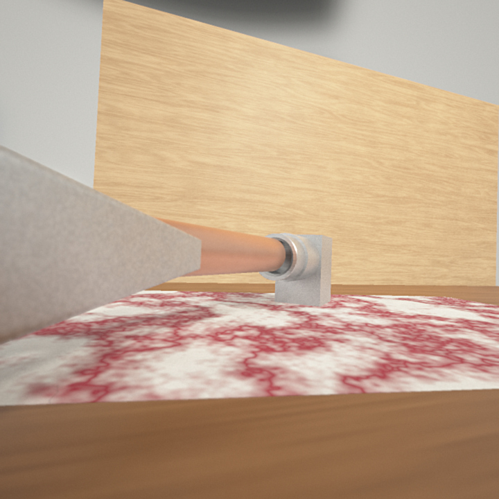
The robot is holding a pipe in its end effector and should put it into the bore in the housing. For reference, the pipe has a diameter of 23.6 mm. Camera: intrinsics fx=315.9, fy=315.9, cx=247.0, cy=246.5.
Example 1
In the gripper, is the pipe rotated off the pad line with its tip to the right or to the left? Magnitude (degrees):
0 deg
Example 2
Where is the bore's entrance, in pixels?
(274, 257)
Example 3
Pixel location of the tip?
(269, 254)
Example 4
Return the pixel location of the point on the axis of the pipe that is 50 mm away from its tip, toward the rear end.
(235, 252)
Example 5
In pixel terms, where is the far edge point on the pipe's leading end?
(254, 253)
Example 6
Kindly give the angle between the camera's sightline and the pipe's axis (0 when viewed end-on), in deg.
23 deg
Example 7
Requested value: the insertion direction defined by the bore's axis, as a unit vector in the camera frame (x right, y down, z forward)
[0.45, 0.04, 0.89]
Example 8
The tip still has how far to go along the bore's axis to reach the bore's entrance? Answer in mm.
7.0 mm
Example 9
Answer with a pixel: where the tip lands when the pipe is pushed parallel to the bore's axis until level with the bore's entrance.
(273, 254)
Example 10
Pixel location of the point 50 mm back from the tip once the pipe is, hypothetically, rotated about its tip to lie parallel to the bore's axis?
(235, 252)
